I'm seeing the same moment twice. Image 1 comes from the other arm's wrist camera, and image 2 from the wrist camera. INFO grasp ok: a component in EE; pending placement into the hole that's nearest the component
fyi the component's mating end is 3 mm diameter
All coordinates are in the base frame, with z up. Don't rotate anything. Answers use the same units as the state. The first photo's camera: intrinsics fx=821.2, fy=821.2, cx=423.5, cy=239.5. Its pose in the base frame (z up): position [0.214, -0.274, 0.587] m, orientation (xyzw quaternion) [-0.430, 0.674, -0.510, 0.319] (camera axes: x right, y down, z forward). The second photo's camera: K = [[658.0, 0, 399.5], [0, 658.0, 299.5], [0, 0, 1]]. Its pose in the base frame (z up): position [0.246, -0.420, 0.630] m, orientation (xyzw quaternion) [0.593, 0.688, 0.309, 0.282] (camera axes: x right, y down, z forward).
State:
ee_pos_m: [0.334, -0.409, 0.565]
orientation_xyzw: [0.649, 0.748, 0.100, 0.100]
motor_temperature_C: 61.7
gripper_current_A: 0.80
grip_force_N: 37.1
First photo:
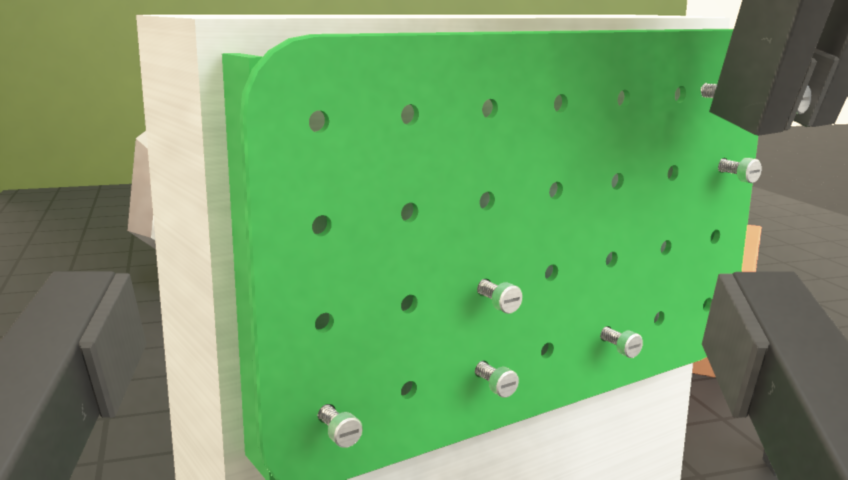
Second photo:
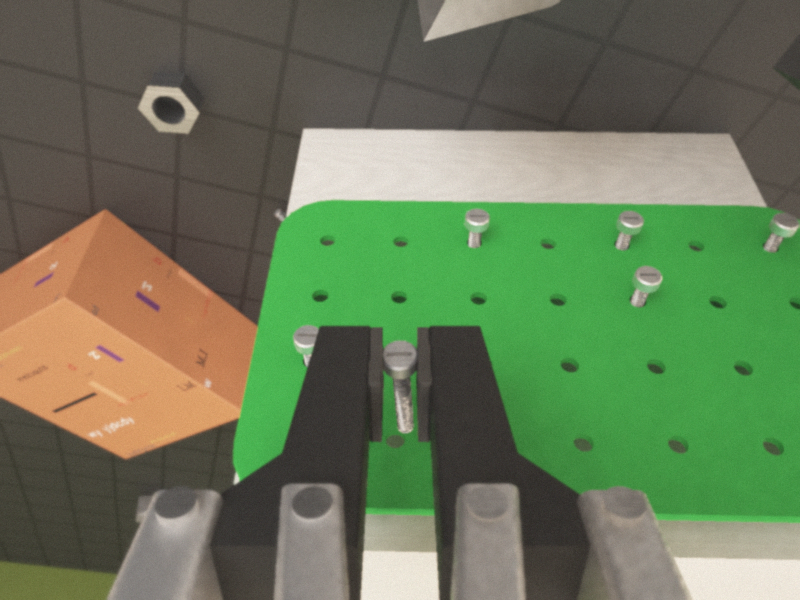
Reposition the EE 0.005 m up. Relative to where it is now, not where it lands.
[0.000, 0.000, 0.005]
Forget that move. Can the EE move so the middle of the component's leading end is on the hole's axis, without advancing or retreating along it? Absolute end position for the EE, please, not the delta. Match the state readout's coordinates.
[0.334, -0.411, 0.563]
